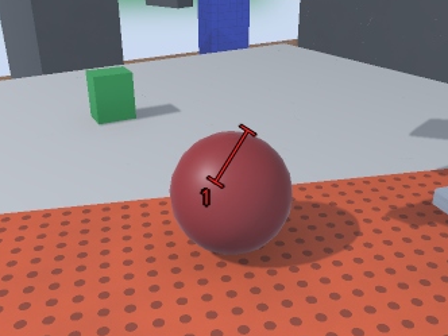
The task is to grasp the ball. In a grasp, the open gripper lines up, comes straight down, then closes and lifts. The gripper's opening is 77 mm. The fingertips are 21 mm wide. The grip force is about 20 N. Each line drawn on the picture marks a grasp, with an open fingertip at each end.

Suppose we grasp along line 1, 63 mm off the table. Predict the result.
It slips out of the fingers as they lift.
